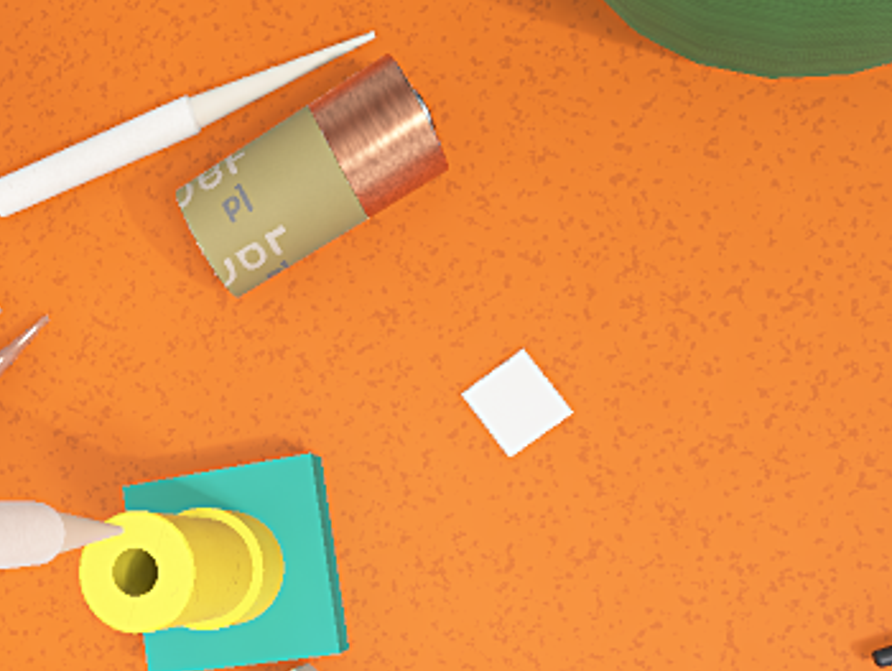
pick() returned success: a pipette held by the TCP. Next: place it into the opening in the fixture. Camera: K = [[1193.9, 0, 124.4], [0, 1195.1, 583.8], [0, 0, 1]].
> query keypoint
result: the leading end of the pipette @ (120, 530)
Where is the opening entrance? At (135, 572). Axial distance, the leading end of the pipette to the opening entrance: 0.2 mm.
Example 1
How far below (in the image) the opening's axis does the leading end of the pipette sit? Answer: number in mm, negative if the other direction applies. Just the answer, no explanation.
-7.0

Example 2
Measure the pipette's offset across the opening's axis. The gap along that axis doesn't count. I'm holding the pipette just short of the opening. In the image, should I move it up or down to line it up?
down

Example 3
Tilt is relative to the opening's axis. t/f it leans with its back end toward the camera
true

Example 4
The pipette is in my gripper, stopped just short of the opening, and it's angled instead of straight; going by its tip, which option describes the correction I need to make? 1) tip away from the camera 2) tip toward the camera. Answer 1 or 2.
2

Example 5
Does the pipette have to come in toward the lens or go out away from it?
in

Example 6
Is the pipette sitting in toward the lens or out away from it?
out

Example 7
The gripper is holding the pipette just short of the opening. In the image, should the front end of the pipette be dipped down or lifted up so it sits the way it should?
down

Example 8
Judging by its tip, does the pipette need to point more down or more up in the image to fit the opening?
down
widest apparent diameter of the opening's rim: 49 px
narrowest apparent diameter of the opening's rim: 46 px
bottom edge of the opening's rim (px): (135, 596)
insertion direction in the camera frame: [0.33, -0.03, 0.94]
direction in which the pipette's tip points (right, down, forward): [0.27, -0.05, 0.96]
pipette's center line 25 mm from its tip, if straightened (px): (62, 527)
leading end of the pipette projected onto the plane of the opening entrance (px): (120, 530)
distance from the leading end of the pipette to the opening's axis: 7.5 mm
